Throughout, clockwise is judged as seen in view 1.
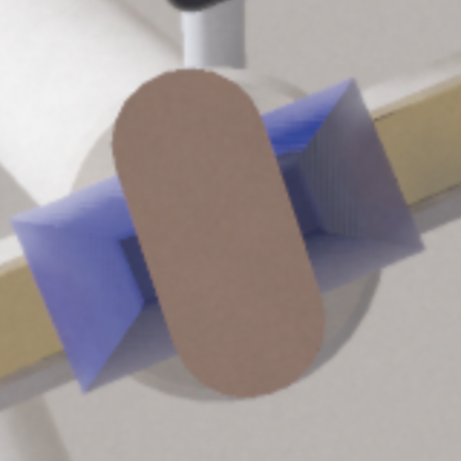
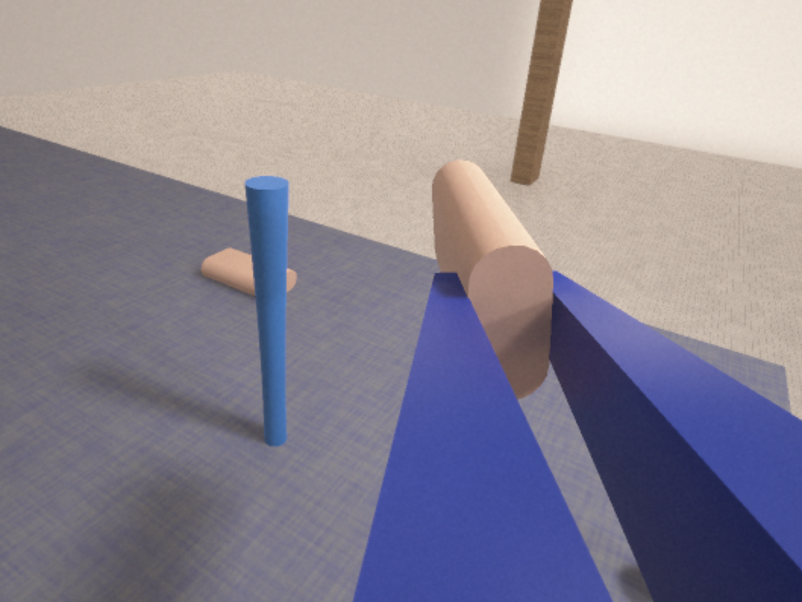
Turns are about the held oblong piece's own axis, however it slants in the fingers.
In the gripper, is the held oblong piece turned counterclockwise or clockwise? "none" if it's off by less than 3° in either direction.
clockwise
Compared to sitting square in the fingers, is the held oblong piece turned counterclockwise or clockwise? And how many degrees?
clockwise, 4°
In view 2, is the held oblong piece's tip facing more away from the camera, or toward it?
away
